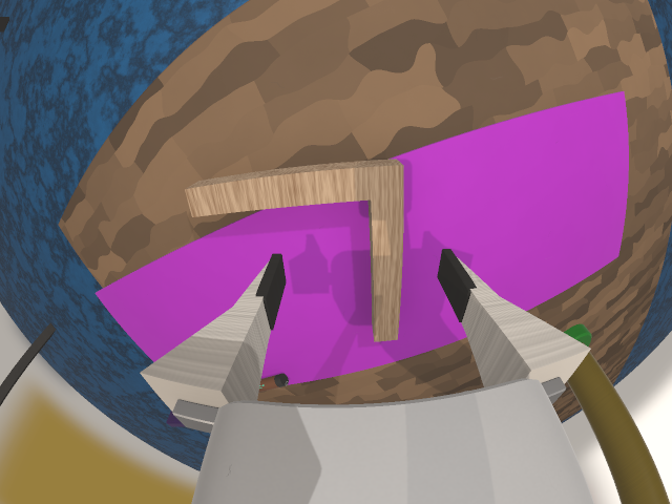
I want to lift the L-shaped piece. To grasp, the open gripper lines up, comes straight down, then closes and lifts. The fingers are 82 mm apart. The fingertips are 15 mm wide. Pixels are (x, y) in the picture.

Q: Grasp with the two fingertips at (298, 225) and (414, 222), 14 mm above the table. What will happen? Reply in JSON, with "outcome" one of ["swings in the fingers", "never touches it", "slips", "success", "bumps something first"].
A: {"outcome": "success"}
